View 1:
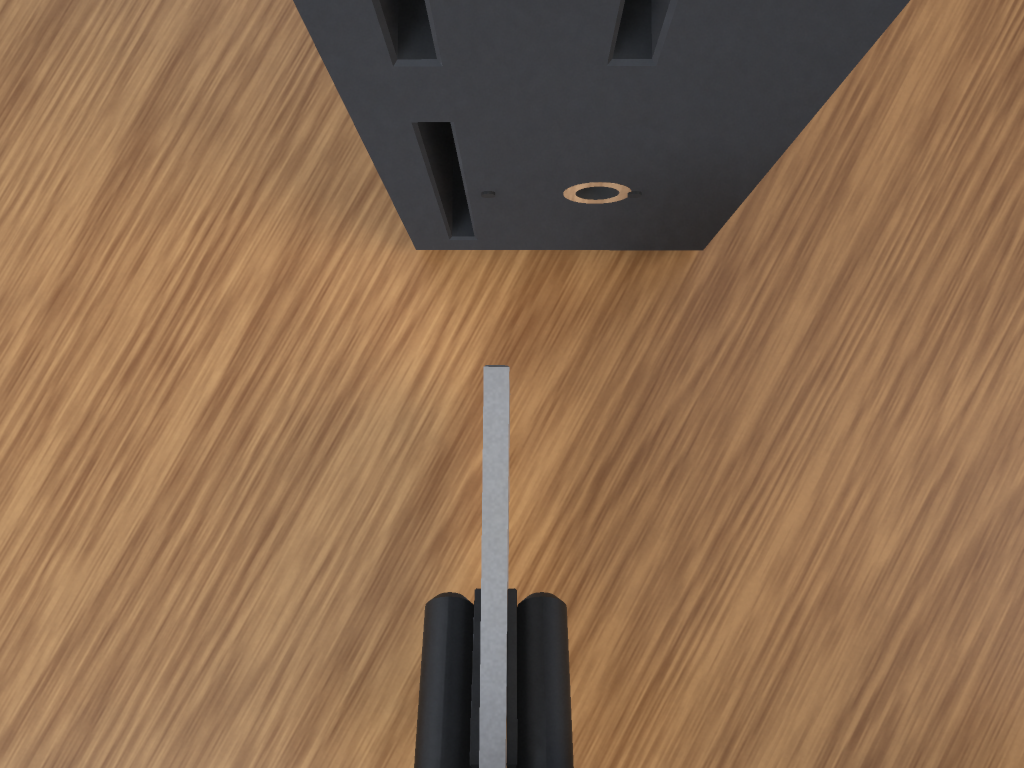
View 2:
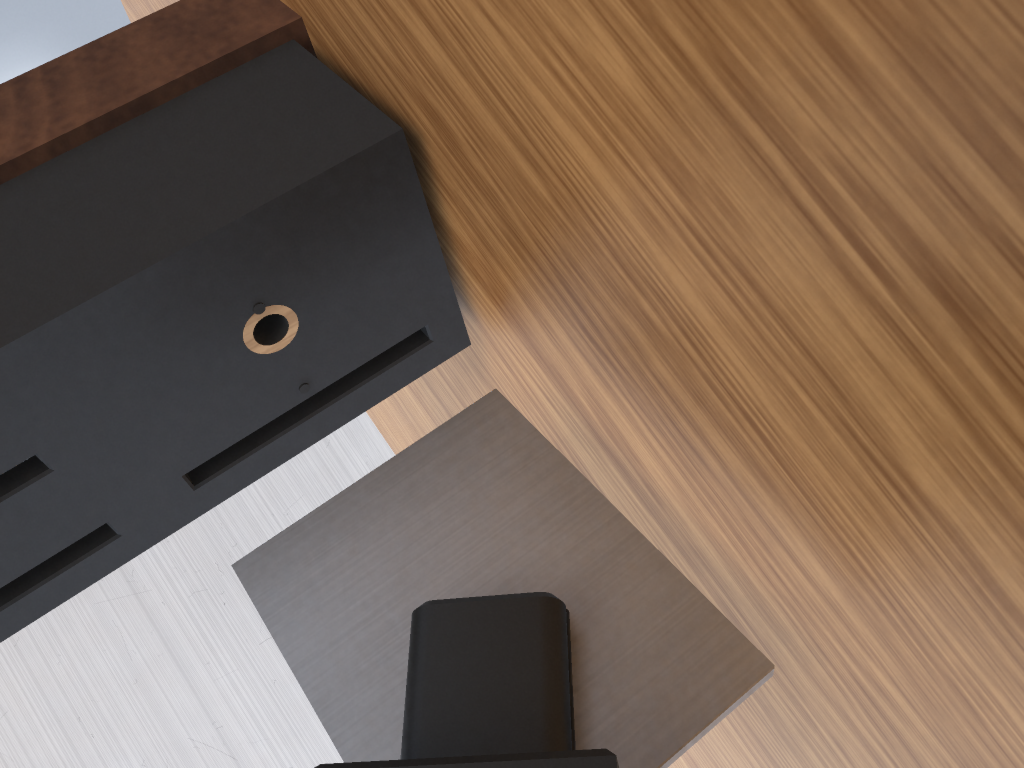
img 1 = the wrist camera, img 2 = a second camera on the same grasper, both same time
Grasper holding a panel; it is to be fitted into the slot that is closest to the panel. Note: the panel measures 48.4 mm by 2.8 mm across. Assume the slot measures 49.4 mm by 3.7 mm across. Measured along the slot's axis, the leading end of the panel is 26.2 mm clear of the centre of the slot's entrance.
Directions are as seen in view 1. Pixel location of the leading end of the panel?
(499, 381)
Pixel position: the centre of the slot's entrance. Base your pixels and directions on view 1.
(451, 193)
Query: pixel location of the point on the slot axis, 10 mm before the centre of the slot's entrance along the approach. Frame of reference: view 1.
(450, 264)
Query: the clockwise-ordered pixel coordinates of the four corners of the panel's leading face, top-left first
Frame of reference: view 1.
(483, 364), (509, 365), (510, 392), (493, 392)
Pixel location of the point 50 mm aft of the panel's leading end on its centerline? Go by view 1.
(495, 760)
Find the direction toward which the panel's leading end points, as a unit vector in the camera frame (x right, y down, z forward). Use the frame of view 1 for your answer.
[0.01, -1.00, 0.07]
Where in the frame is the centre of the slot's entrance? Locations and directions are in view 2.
(314, 405)
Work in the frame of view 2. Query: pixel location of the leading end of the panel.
(371, 476)
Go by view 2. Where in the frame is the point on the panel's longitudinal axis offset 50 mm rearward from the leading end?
(570, 732)
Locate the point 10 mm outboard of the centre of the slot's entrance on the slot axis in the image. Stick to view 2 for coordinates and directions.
(338, 439)
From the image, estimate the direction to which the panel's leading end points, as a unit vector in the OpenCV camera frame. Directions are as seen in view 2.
[-0.58, -0.56, 0.59]
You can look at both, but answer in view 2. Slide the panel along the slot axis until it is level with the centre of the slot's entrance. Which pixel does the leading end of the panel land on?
(301, 380)
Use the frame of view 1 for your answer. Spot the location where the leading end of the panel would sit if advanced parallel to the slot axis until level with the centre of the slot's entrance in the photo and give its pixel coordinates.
(500, 193)
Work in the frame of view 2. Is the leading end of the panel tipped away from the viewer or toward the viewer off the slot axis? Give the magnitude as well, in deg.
0°
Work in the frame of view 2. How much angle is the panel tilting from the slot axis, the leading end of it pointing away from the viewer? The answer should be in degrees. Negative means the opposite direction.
0
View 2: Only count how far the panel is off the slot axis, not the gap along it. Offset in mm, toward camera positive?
6.8 mm
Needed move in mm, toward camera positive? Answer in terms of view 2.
-6.8 mm
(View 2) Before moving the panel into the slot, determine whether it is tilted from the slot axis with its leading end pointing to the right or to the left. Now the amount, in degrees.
left, 1°
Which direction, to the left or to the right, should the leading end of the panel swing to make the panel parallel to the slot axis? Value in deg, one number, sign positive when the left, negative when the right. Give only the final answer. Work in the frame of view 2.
-1
